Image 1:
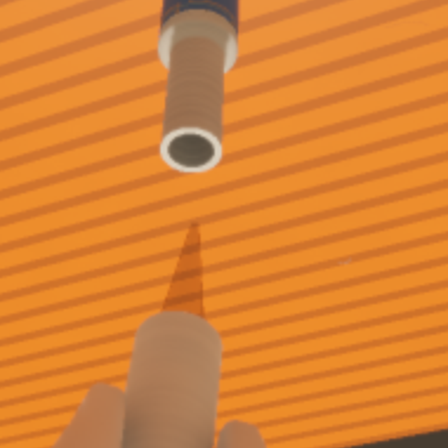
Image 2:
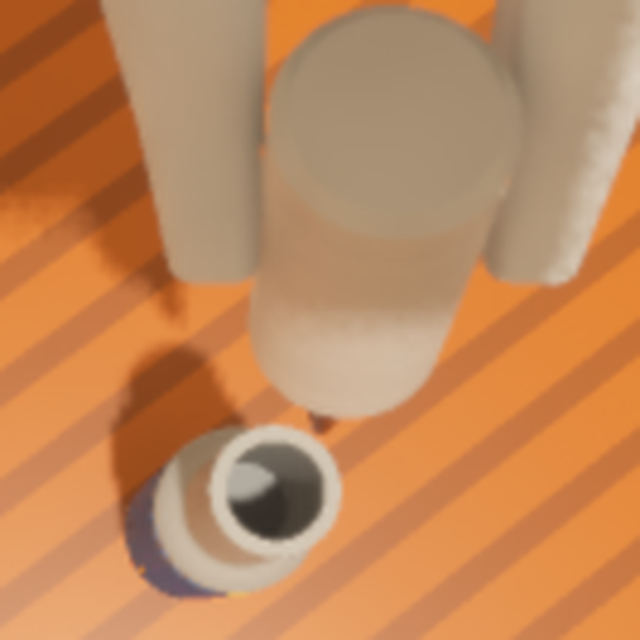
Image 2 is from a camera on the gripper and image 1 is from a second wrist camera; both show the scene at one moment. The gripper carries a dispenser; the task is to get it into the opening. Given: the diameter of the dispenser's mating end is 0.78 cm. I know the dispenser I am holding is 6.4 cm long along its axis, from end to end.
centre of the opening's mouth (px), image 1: [191, 150]
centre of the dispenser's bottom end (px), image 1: [195, 226]
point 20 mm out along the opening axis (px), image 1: [185, 231]
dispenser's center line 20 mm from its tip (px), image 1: [183, 308]
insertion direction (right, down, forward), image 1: [0.07, -0.57, 0.82]
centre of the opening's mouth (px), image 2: [275, 490]
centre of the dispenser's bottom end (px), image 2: [320, 426]
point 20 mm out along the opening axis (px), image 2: [307, 475]
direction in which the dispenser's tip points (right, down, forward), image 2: [0.00, 0.30, 0.95]
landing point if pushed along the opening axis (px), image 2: [284, 449]
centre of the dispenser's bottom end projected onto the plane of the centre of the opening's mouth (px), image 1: [200, 137]
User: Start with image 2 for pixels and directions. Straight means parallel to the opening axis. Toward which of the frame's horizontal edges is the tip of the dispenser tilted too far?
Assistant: Toward the bottom edge
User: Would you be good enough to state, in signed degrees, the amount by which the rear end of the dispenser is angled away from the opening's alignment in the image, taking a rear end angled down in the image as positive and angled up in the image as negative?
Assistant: -9°
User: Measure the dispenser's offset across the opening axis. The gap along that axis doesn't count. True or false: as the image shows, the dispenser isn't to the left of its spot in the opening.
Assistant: True
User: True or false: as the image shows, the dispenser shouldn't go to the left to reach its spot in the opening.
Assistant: False
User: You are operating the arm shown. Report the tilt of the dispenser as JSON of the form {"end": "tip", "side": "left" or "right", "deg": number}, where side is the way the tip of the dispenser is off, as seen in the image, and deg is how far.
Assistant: {"end": "tip", "side": "right", "deg": 5}
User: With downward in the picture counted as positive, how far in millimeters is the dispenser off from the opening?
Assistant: -3.8 mm
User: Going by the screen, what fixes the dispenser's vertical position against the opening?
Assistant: Bring it lower
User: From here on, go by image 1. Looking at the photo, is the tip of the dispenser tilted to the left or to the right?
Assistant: To the right.
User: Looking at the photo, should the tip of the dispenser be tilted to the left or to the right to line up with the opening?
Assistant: To the left.
